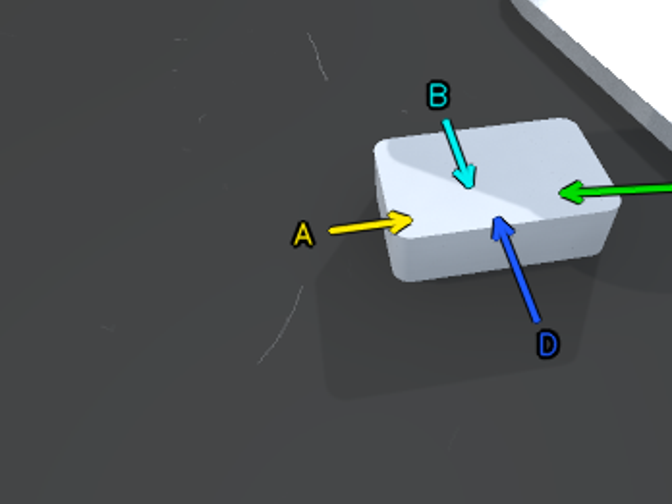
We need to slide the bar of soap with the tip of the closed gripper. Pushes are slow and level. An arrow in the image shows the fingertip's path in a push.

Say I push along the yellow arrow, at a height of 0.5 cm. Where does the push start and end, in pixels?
From (331, 230) to (407, 220)

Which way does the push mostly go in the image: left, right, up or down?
right

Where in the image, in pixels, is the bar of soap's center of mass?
(488, 196)

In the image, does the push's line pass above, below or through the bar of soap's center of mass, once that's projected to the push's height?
Through it

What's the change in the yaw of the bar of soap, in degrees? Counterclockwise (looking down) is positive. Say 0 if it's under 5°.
0
